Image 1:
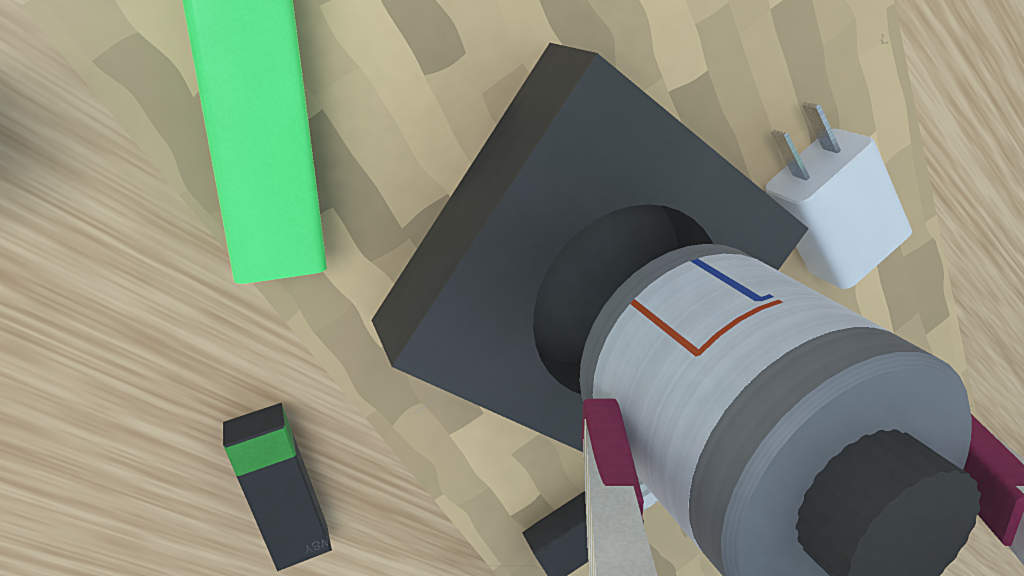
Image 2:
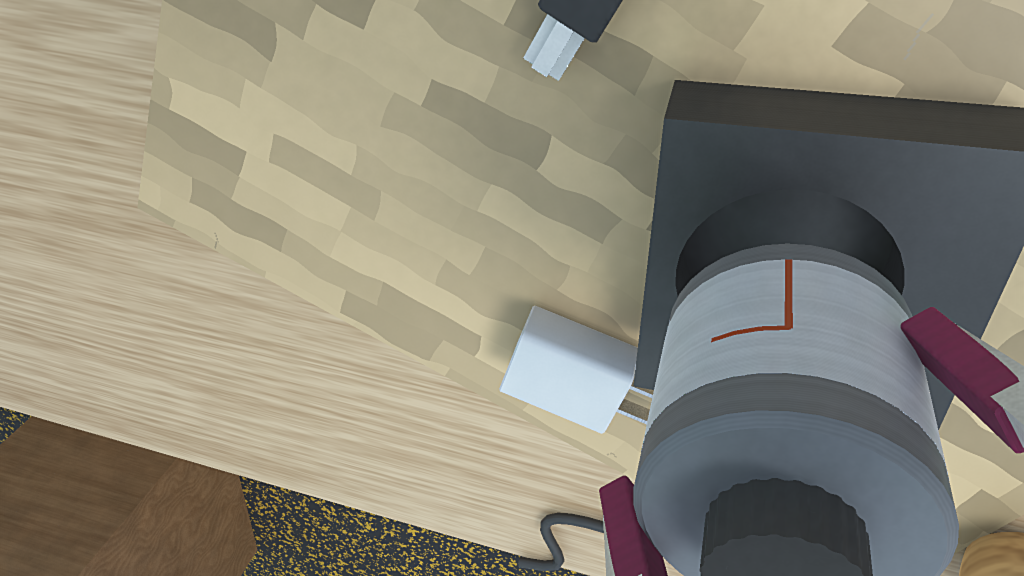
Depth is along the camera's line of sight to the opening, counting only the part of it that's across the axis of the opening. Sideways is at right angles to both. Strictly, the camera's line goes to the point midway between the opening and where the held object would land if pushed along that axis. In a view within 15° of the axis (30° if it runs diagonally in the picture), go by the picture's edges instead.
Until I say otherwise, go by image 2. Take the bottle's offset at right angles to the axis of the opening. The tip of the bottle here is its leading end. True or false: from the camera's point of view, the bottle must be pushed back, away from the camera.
True
